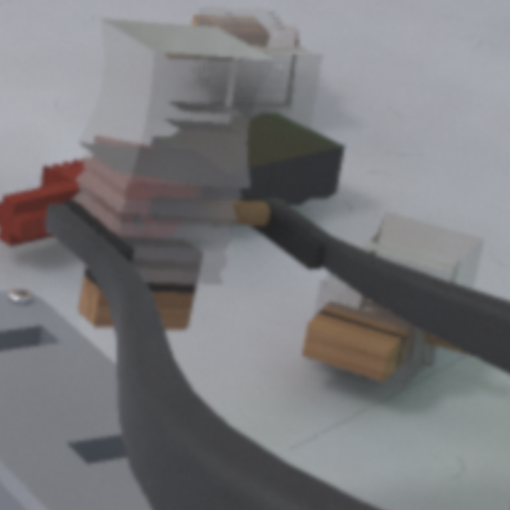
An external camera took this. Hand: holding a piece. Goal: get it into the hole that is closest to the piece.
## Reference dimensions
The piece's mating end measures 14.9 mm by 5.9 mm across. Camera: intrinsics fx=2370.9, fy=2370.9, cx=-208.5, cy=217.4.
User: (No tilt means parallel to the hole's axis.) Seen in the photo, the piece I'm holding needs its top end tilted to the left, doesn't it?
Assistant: Yes
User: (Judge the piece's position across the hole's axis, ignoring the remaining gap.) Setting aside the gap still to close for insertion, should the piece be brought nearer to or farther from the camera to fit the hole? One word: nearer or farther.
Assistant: farther
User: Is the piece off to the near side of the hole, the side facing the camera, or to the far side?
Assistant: near
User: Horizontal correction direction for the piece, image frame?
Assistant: right
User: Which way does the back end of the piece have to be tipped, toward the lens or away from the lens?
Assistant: Toward the lens
